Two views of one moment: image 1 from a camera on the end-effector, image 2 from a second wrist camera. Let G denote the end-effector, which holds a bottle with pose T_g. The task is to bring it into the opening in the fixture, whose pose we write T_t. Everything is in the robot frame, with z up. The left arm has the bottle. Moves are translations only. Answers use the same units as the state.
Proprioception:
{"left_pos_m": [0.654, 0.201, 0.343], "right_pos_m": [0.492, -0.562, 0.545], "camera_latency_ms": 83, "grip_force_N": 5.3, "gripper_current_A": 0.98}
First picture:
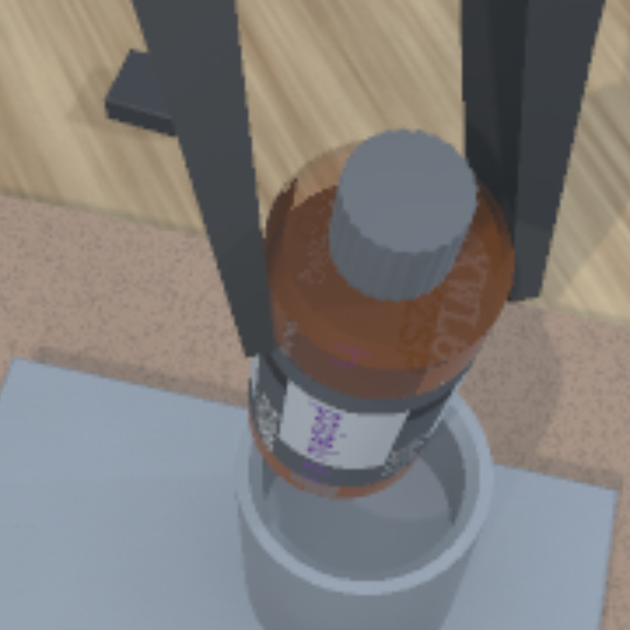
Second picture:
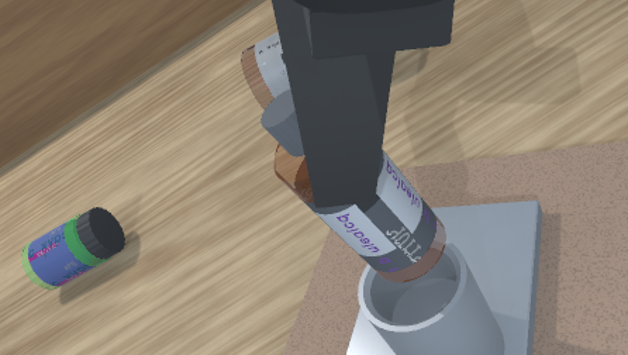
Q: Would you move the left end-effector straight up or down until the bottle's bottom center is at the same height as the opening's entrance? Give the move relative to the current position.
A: [0.000, 0.000, -0.010]
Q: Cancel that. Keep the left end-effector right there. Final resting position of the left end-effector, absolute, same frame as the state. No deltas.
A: [0.654, 0.201, 0.343]
